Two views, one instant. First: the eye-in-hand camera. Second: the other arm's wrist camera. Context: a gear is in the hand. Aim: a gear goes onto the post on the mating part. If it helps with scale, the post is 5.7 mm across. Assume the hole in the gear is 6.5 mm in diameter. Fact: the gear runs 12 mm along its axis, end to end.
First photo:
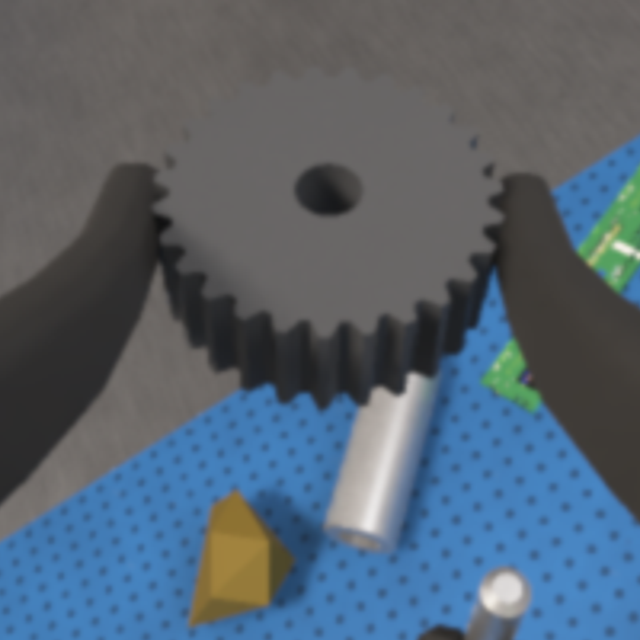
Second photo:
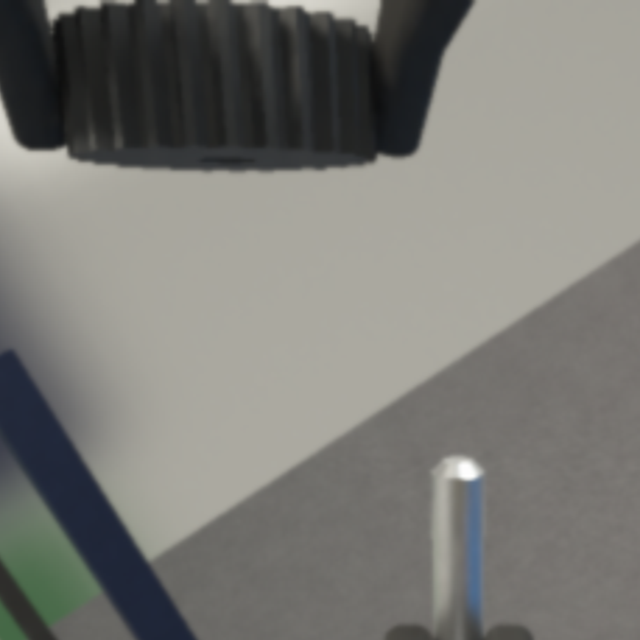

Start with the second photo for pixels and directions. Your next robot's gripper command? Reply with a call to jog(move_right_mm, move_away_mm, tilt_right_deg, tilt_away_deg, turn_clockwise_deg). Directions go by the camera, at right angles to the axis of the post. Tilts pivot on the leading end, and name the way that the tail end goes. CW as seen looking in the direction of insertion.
jog(23.5, -20.0, 0, -4, 0)

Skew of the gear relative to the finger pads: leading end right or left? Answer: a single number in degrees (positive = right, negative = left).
0

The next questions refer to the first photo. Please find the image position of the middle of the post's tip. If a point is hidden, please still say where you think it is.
[507, 588]

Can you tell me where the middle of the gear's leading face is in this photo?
[326, 267]

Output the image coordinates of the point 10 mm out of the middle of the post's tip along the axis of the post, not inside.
[519, 556]

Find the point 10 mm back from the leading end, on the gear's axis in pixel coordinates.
[328, 205]

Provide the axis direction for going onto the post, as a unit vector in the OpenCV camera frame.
[-0.02, 0.57, 0.82]

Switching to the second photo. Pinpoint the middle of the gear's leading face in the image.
[226, 160]

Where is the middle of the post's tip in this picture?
[457, 460]

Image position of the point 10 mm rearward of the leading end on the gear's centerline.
[218, 57]

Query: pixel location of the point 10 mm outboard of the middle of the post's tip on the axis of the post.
[457, 364]

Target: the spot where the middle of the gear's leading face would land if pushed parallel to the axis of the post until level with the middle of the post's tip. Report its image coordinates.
[248, 427]

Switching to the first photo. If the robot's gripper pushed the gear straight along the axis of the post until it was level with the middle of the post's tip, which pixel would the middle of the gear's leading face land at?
[325, 398]
